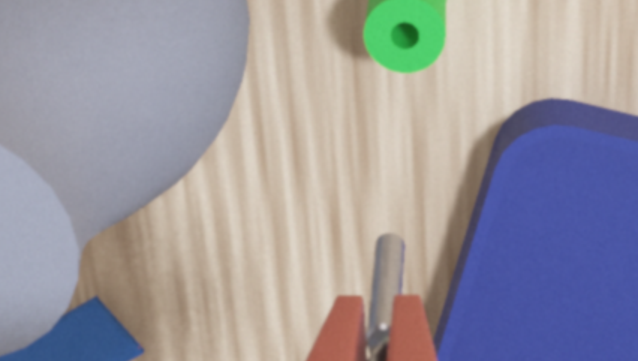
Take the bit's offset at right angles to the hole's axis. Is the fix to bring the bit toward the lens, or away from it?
Toward the lens, 1.9 mm.
